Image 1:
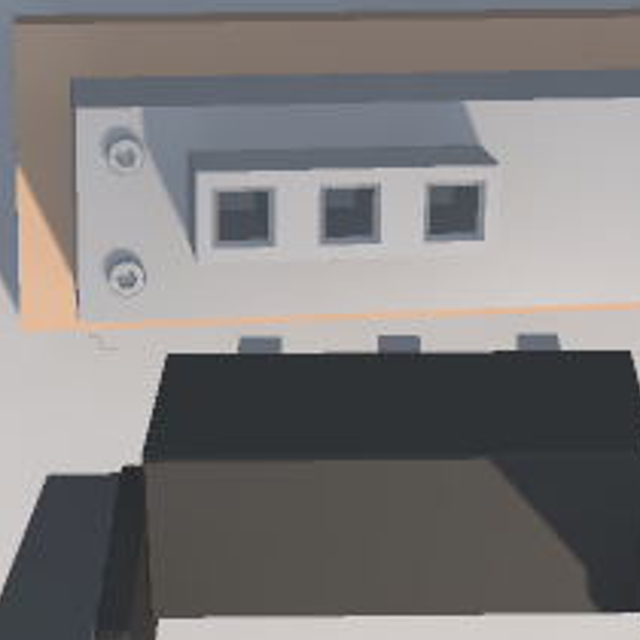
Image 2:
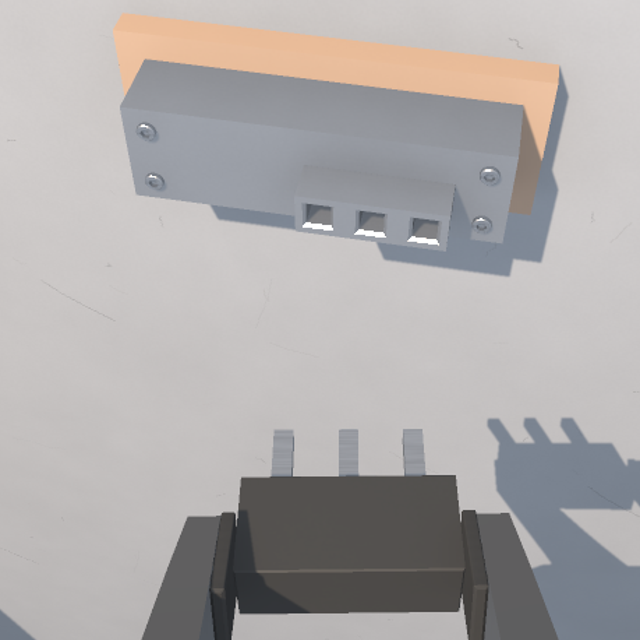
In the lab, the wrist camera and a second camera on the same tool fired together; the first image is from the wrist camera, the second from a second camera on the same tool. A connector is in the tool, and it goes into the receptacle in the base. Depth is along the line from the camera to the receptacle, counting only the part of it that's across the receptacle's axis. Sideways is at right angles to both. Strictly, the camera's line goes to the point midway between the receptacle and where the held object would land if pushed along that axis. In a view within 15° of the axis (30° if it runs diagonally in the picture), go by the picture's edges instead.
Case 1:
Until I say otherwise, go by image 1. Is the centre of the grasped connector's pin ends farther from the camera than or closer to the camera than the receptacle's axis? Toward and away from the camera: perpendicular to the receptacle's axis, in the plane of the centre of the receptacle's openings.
closer

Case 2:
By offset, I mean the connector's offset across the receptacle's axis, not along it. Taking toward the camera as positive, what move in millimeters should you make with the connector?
-4 mm

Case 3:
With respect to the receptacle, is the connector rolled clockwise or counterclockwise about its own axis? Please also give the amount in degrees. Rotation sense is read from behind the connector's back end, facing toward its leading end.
1.8° counterclockwise

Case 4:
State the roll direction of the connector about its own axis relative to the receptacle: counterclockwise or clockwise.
counterclockwise

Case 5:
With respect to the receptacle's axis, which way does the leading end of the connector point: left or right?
right

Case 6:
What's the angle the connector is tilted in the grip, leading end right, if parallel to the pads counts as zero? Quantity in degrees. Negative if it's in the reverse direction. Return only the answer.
0.0
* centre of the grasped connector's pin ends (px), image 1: (399, 354)
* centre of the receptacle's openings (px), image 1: (350, 214)
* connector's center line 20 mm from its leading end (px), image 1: (399, 454)
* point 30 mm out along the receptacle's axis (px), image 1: (397, 288)
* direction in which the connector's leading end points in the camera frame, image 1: [-0.02, -0.30, 0.95]
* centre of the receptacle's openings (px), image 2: (371, 224)
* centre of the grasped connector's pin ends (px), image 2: (348, 435)
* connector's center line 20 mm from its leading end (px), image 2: (348, 523)
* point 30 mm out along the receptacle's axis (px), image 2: (348, 323)
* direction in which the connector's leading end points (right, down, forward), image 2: [-0.02, -0.71, 0.70]
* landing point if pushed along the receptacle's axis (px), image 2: (390, 232)
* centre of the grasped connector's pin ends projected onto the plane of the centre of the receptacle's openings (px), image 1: (310, 200)

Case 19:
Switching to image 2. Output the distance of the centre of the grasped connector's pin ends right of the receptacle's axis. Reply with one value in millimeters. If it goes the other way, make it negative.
5

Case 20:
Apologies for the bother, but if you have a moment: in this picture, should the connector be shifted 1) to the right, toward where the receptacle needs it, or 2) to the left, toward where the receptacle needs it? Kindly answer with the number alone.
2
